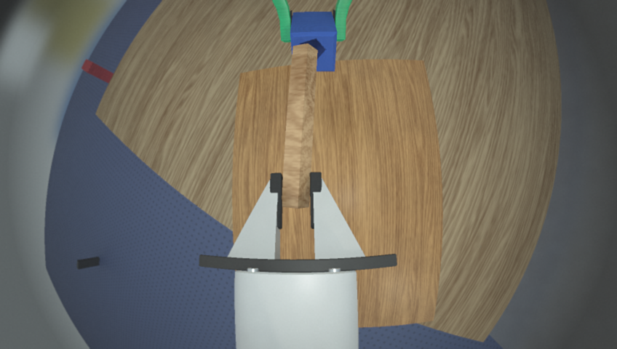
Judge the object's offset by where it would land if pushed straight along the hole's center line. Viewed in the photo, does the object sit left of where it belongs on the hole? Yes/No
Yes

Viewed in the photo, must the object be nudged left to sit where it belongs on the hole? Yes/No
No

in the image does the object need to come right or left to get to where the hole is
right

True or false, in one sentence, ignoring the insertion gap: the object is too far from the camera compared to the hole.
False, it is not too far from the camera.

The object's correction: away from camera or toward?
Away from the camera.

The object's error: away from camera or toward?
Toward the camera.

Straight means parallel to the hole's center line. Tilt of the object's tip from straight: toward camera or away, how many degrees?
Toward, 29°

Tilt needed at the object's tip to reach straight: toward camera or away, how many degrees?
Away, 29°

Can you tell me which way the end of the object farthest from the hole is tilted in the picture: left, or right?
Left

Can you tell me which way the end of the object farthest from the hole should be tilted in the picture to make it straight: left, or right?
Right

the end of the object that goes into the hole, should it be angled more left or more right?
left
